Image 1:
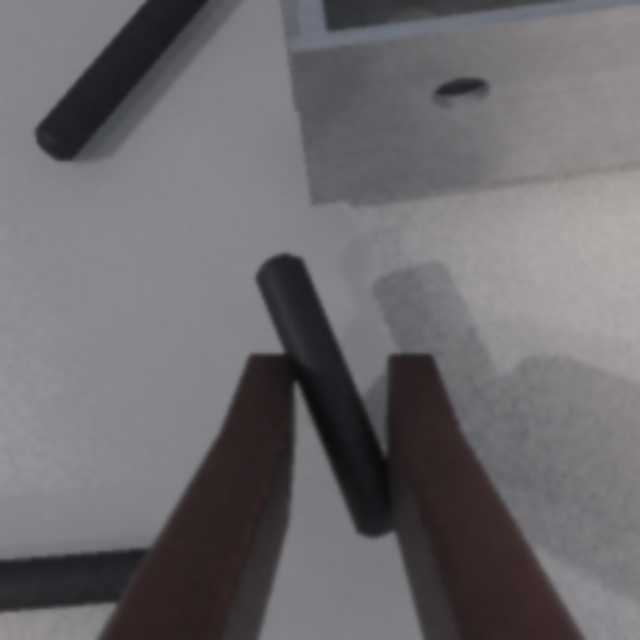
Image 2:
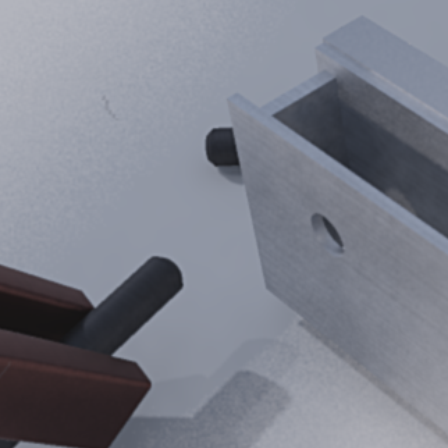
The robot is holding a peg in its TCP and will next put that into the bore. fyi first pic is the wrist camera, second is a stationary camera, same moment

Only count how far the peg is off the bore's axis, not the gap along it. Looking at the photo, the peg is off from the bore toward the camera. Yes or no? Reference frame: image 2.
No
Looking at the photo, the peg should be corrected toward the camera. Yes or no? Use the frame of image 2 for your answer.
Yes
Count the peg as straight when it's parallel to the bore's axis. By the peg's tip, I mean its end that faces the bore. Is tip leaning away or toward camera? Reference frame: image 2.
away
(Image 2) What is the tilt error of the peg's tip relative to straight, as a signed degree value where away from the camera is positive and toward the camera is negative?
+9.8°
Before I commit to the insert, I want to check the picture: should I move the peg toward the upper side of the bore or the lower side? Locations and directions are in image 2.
Move it toward the lower side in the picture.
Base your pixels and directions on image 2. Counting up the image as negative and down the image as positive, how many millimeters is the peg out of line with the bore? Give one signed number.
-9.2 mm
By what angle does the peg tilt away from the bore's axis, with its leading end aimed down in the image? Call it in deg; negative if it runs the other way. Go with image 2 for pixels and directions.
-9.8
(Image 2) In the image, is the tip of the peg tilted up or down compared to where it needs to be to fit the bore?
up
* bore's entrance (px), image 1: [461, 93]
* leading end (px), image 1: [276, 262]
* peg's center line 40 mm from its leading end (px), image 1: [377, 509]
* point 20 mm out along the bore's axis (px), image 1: [484, 223]
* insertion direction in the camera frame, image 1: [-0.13, -0.94, 0.32]
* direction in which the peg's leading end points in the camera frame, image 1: [-0.36, -0.88, 0.31]
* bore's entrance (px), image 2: [327, 235]
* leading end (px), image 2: [170, 269]
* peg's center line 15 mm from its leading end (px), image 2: [111, 324]
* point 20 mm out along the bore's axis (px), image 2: [226, 301]
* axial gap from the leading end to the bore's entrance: 13.8 mm
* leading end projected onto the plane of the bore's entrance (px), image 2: [235, 228]
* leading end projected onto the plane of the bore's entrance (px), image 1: [266, 179]
